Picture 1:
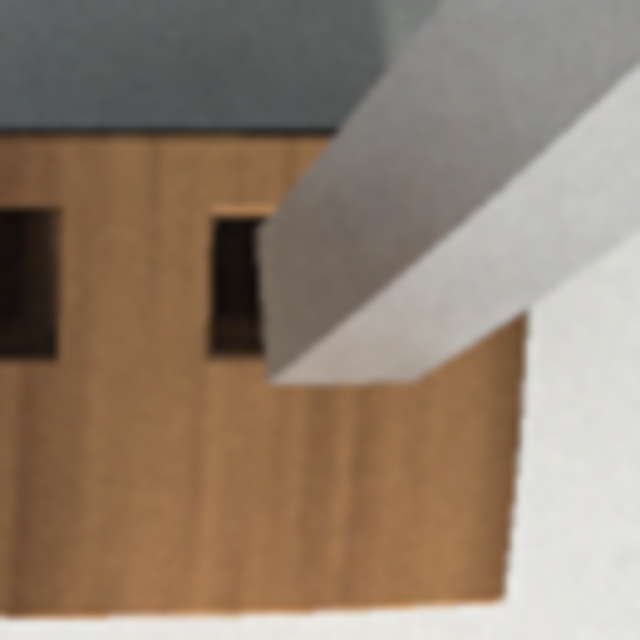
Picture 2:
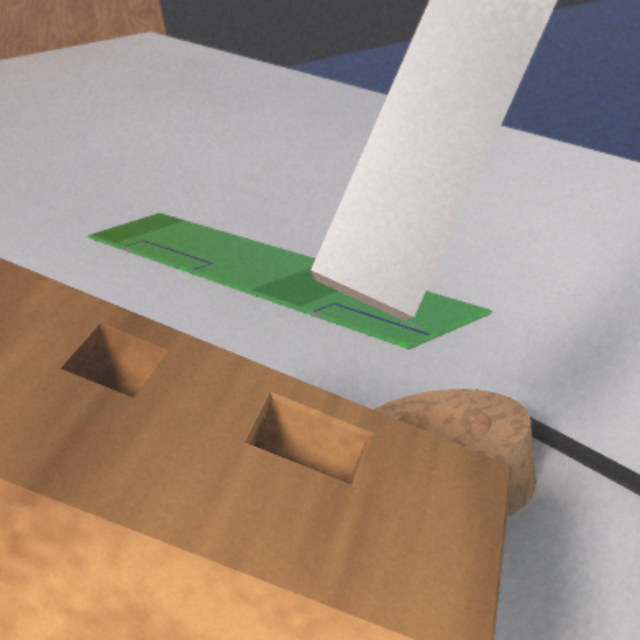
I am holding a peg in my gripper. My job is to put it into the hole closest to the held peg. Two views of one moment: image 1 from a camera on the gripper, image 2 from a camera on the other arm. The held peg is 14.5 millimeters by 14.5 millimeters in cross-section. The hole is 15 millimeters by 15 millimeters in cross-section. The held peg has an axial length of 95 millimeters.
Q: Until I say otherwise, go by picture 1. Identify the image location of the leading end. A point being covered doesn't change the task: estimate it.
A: [332, 308]
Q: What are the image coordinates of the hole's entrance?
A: [279, 284]
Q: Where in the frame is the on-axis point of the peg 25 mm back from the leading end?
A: [431, 221]
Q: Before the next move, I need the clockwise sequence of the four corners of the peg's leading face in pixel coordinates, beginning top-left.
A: [265, 244], [387, 243], [398, 373], [273, 375]
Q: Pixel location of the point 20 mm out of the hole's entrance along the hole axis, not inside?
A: [333, 302]
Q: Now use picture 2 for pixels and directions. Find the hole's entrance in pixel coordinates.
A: [311, 437]
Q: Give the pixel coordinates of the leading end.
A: [360, 299]
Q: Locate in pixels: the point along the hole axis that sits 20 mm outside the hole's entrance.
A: [360, 318]
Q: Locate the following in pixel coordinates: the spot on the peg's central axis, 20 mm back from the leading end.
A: [422, 160]
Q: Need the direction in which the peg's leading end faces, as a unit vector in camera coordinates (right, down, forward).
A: [-0.42, 0.90, 0.10]
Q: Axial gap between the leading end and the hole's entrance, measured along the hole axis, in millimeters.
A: 23 mm
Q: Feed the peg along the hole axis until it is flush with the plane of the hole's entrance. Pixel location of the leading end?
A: [305, 436]
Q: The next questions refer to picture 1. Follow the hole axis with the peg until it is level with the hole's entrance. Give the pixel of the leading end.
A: [270, 287]
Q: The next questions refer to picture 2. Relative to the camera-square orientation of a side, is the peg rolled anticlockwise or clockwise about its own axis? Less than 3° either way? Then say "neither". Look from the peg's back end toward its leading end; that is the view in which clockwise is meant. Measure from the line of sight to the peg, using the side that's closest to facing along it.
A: neither
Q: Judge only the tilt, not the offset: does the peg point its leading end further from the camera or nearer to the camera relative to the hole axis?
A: Nearer
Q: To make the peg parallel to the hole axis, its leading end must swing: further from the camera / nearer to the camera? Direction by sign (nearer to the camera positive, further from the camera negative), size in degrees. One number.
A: -21
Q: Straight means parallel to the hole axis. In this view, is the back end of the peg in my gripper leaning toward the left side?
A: No
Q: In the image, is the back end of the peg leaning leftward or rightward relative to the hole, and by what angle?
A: Rightward, 2°
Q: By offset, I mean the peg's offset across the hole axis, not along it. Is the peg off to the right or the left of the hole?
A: It's off to the left.
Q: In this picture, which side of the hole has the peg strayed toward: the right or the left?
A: It has strayed toward the left.
